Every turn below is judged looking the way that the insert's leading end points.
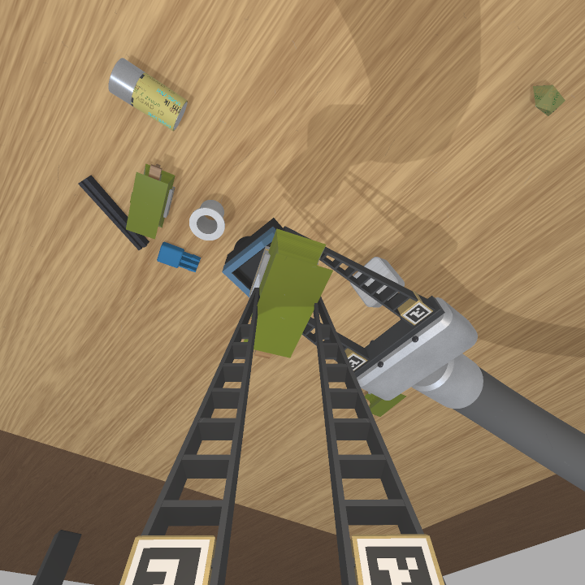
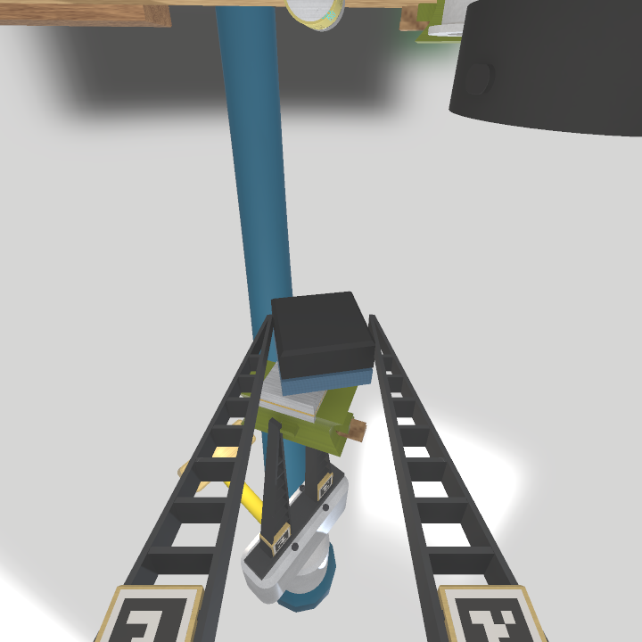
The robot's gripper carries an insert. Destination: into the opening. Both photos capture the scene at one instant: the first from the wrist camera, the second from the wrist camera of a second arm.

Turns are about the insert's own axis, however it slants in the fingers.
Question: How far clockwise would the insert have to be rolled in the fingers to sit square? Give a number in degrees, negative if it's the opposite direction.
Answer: -19

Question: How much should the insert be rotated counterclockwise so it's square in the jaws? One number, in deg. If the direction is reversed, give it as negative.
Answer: 19

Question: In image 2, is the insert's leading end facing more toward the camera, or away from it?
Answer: toward
